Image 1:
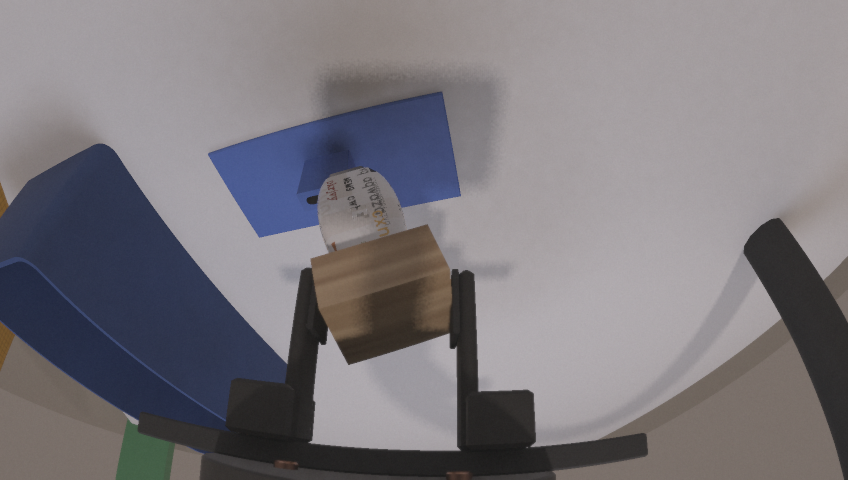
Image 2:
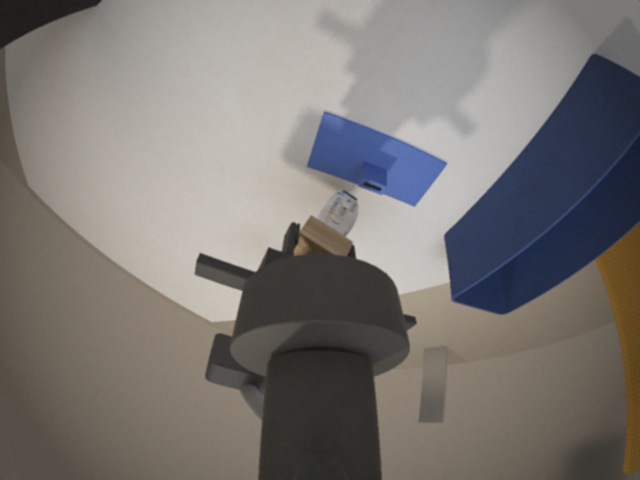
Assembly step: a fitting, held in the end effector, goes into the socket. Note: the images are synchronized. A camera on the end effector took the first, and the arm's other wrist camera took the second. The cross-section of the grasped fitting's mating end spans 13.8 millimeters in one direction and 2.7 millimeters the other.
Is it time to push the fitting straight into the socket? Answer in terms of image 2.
Not yet. Tilt the fitting's rear end 13° right and 4° away from the camera, pivoting on its tip. Roll it 6° counterclockwise, as seen from its rear end. Move the fitting 16 mm right and 8 mm toward the camera. Then slide it straight in.
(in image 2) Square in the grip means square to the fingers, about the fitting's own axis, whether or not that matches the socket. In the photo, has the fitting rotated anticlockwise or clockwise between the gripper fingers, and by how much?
It has rotated 6° anticlockwise between the fingers.
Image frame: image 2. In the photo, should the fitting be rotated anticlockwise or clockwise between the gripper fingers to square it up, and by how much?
It should be rotated 6° clockwise between the fingers.
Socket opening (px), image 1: (324, 197)
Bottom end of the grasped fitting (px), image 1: (346, 172)
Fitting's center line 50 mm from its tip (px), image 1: (377, 272)
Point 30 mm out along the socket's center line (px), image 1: (316, 254)
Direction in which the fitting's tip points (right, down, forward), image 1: [-0.31, -0.65, 0.70]
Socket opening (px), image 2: (372, 186)
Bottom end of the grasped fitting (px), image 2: (350, 195)
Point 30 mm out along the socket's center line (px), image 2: (370, 214)
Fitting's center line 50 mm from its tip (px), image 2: (324, 238)
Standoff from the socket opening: 4 mm
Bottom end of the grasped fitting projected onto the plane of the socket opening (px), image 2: (350, 191)
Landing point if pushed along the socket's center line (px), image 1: (347, 165)
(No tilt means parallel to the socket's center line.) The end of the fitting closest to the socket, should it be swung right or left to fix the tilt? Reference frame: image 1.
It should be swung right.
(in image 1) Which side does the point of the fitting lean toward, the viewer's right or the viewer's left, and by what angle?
The viewer's left, 12°
